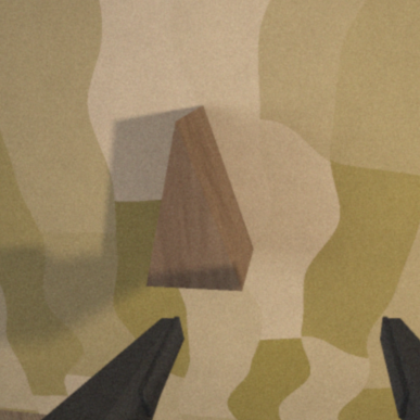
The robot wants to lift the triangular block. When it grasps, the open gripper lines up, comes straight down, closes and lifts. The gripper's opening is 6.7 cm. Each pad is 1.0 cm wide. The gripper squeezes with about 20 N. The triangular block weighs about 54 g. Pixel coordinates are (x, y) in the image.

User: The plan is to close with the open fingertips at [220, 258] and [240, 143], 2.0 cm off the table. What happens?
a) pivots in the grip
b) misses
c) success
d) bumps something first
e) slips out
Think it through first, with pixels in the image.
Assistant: Way in: a finger hits the triangular block at [200, 280].
Answer: d
